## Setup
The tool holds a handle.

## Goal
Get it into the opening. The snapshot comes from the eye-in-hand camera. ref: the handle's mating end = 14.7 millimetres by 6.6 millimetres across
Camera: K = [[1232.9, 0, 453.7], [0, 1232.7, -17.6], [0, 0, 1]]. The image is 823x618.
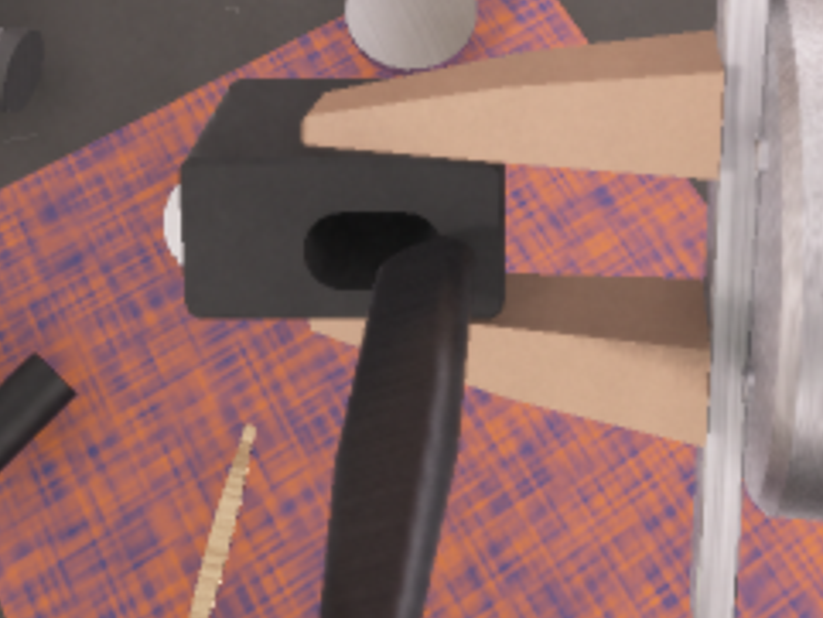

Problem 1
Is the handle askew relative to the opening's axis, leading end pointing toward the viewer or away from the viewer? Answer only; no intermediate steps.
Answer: toward

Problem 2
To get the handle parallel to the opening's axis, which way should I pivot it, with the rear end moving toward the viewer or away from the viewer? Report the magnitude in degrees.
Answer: 7° toward

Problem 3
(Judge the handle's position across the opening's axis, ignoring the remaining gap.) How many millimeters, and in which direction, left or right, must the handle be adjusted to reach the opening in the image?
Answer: 8 mm, left

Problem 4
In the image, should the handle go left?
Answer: Yes

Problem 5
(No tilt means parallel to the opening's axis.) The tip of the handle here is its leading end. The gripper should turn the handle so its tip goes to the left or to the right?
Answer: So the tip goes to the left.

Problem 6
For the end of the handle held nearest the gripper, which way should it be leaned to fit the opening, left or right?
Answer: right

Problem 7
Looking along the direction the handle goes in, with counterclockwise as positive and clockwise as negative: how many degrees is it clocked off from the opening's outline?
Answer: 22°

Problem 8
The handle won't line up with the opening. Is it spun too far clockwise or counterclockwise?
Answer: It's spun 22° too far counterclockwise.
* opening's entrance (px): [373, 251]
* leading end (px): [428, 253]
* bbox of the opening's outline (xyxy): [303, 211, 443, 290]
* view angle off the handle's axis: 32°
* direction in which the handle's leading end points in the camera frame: [0.07, -0.33, 0.94]
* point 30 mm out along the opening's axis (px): [357, 357]
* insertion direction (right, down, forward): [0.00, -0.21, 0.98]
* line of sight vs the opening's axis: 25°
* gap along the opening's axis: 1 mm
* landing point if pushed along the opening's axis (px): [428, 251]
